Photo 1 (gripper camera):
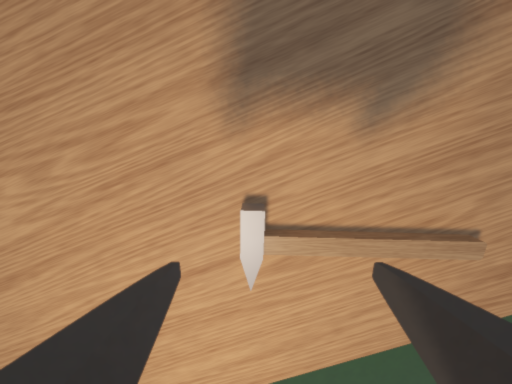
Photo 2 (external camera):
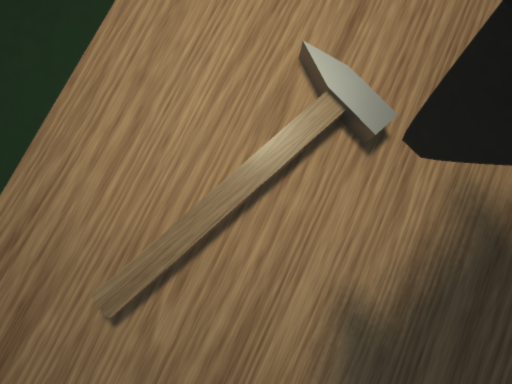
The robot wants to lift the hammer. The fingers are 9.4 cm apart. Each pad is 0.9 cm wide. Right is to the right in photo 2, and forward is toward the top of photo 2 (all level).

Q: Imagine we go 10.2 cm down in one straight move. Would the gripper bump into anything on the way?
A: No
